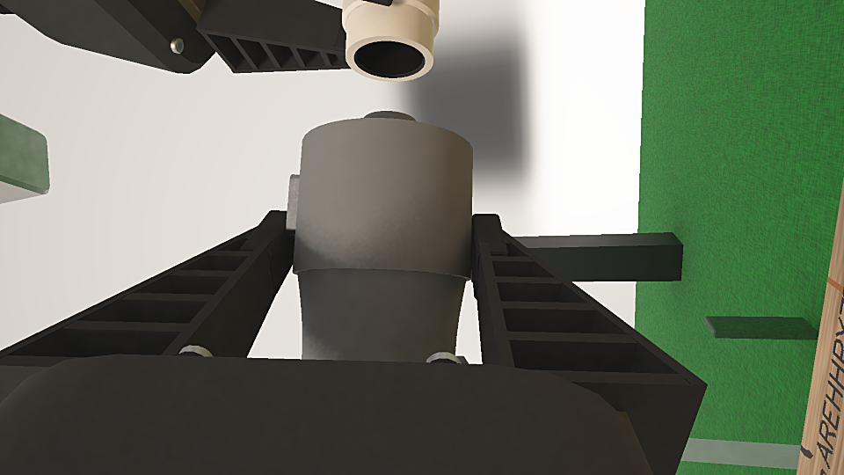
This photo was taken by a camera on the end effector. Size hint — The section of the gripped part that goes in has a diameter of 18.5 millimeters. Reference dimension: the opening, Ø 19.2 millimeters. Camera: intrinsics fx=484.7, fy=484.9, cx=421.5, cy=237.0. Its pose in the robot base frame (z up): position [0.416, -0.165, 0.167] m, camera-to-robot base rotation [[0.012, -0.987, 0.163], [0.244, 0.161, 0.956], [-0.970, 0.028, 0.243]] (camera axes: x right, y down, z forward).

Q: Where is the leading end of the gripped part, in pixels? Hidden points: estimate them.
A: (389, 121)
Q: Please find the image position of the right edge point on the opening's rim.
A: (422, 62)
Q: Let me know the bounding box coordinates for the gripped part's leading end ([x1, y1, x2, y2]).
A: [362, 110, 416, 131]
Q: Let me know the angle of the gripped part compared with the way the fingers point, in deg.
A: 53.4
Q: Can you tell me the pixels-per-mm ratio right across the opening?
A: 3.5
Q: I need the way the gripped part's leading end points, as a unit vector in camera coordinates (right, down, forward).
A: [0.03, -0.99, 0.16]
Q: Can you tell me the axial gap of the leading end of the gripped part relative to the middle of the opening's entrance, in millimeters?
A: 17
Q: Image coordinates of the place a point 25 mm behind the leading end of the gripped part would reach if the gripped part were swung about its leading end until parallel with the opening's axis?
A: (387, 204)
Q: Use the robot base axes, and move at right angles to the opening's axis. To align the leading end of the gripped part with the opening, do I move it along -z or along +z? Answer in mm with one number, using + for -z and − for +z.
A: 1
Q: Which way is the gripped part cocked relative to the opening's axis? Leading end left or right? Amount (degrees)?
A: 0.8 degrees right
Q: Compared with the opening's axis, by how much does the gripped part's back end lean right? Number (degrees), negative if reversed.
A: -0.8
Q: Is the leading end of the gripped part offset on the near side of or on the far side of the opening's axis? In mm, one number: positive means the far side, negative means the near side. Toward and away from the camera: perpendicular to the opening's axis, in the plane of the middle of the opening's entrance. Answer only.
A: 4
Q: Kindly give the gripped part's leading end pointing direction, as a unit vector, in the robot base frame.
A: [1.00, 0.00, -0.02]
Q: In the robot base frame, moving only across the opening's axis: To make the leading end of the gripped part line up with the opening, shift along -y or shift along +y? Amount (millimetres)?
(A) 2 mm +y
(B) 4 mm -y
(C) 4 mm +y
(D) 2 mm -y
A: B
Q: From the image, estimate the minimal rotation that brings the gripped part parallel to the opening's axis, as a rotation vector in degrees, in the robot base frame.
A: [0, -1, 0]
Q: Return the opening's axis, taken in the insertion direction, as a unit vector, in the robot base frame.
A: [1.00, 0.00, -0.01]
